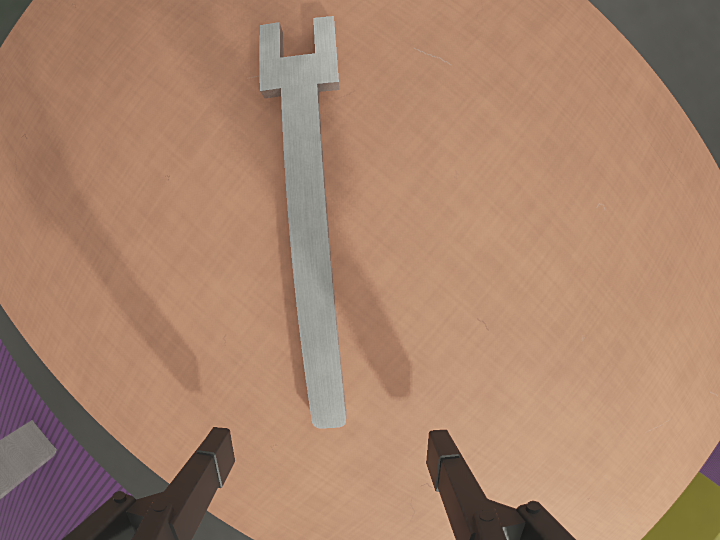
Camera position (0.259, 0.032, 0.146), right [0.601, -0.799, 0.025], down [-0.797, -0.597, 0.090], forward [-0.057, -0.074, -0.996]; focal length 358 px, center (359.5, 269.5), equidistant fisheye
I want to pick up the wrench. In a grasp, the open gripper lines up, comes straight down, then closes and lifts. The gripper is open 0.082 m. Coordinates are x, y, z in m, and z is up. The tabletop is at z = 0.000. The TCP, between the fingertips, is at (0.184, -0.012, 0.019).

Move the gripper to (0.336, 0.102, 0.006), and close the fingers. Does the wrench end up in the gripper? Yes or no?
No
